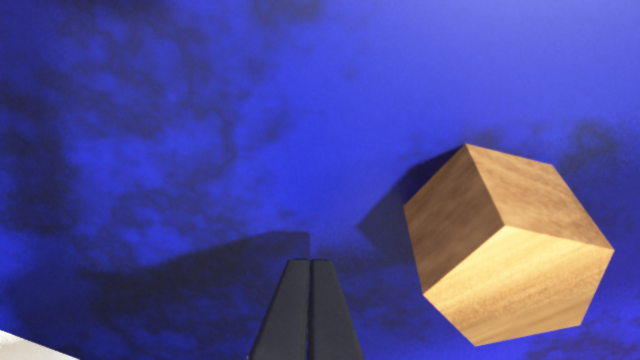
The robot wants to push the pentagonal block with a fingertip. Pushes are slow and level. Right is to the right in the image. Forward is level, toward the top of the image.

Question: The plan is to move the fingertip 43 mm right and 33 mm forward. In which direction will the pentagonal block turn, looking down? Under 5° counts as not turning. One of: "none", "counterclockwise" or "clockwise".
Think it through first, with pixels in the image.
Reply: The push goes from [309, 269] to [485, 175].
In the image, it goes mostly right.
The center of mass is at [496, 243]. Projected to the push's height, it's at [493, 237].
The push's line passes above the center of mass.
Pushing right, above the center of mass, turns it clockwise.
Answer: clockwise
